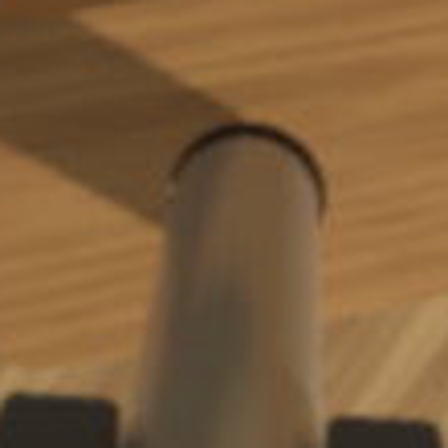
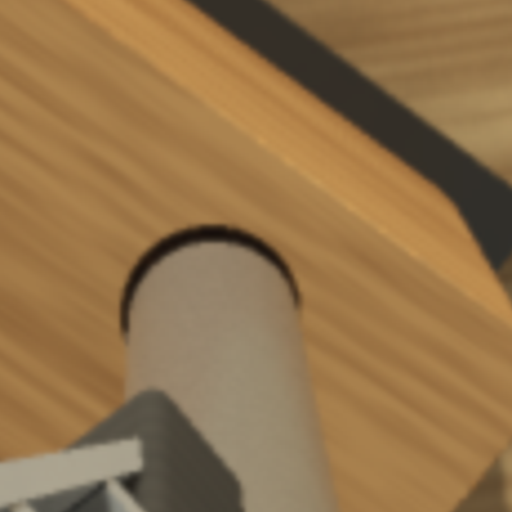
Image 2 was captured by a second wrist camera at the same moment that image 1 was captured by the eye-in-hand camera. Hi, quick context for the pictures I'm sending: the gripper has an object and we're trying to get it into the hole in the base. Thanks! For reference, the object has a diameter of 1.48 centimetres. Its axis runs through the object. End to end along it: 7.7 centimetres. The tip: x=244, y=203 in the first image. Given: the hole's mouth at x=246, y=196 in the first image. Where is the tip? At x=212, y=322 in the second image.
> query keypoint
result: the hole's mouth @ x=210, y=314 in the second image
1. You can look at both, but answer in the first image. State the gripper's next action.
It's lined up and straight, so guide it straight in.

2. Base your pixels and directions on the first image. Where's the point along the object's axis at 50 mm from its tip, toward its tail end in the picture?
x=225, y=407

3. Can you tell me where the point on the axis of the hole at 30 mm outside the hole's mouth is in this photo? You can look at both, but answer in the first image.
x=236, y=306

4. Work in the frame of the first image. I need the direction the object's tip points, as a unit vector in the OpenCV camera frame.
[-0.09, -0.24, 0.97]

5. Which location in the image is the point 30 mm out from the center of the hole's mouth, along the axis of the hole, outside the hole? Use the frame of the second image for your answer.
x=222, y=437

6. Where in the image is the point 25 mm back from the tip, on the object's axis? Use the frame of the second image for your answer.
x=221, y=425

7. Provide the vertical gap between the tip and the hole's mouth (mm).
2 mm

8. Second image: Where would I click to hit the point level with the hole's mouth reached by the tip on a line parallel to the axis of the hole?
x=212, y=315

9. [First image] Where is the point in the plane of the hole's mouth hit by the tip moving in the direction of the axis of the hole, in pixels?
x=245, y=197
